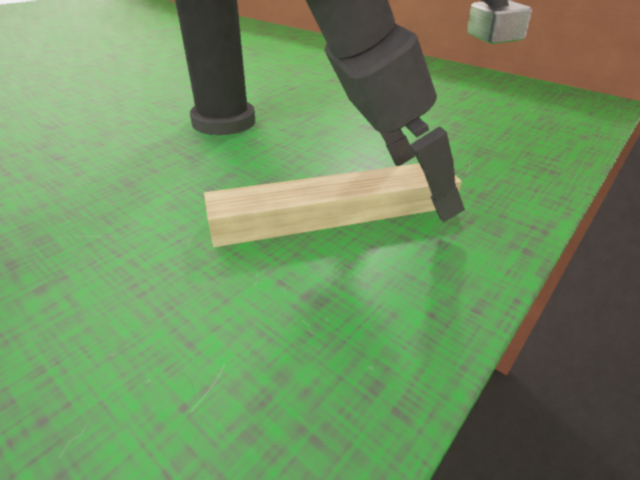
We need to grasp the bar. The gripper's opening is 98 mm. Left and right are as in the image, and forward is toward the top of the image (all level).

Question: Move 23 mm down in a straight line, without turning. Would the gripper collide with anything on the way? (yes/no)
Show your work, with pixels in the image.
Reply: Path of the gripper's tip: (426, 184) to (422, 203)
Height above the table: 18 mm to -5 mm
After 13 mm, a finger hits the table at (395, 176).
Answer: yes
